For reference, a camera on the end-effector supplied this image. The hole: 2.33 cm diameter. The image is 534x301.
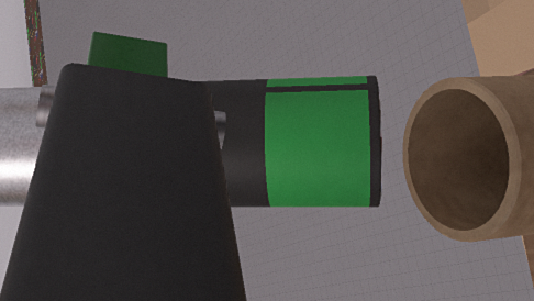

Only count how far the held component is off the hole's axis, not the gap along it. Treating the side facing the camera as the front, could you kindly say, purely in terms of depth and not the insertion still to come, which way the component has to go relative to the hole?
Toward the front
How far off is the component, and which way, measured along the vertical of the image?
4 mm toward the top
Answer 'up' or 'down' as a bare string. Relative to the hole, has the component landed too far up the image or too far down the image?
up
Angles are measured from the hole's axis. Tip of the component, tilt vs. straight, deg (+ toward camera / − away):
33.6°
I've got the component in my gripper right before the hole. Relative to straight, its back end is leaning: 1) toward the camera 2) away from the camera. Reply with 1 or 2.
2
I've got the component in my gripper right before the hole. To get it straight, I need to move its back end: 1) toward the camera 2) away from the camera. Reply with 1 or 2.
1
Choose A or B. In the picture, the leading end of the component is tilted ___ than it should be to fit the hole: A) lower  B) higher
A
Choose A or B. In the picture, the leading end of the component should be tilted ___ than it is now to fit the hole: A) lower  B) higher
B
